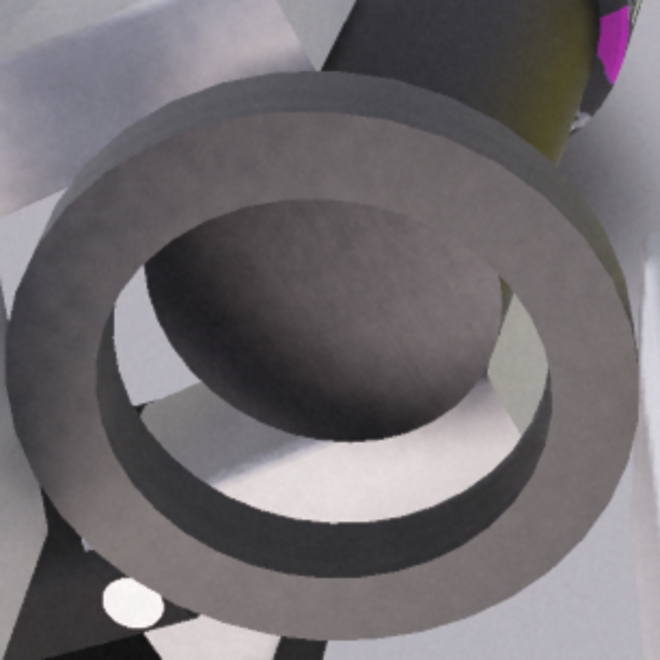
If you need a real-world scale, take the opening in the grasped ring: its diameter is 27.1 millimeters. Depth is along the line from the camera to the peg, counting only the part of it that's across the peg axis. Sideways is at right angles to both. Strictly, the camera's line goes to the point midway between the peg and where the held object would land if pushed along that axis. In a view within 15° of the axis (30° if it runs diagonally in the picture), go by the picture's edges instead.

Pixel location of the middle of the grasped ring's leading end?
(333, 350)
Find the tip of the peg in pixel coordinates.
(320, 289)
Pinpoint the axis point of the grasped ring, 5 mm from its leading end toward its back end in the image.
(326, 394)
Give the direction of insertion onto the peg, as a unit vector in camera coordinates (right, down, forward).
[0.15, -0.52, 0.84]
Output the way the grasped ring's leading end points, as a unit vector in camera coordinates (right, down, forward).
[-0.02, -0.55, 0.84]
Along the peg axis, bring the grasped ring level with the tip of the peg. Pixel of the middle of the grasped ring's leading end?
(363, 289)
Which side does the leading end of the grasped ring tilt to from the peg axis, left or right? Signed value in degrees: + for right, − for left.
-9
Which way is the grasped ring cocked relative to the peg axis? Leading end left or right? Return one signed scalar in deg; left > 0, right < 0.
9
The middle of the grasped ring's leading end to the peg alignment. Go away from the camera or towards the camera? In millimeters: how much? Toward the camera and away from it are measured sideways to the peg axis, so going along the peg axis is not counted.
away, 1.6 mm
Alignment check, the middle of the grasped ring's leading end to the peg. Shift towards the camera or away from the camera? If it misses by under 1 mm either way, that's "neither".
away
